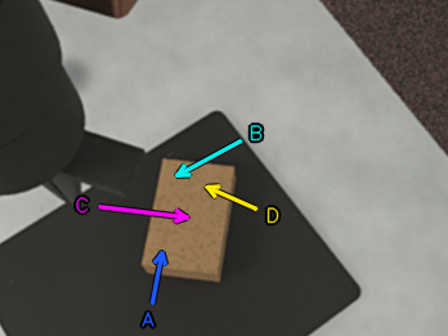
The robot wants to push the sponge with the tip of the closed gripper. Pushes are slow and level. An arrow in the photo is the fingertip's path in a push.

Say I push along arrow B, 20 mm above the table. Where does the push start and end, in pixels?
From (240, 141) to (177, 175)

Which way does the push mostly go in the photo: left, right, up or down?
left

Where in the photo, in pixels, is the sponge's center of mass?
(191, 219)

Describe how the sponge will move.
It slides, and turns counterclockwise by about 15° (seen from above).
